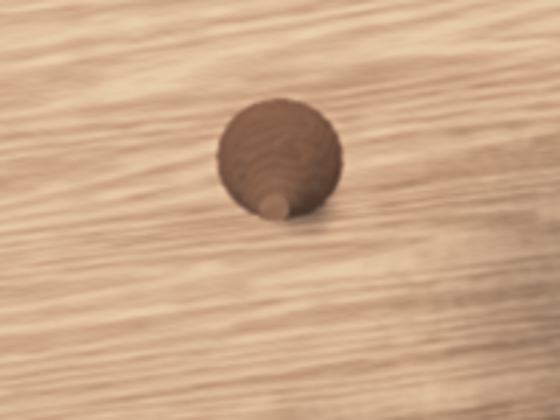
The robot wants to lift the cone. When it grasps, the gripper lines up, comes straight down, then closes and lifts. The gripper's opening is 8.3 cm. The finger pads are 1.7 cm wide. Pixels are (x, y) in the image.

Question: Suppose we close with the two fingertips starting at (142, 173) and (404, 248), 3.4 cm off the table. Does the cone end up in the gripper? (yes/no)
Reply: yes
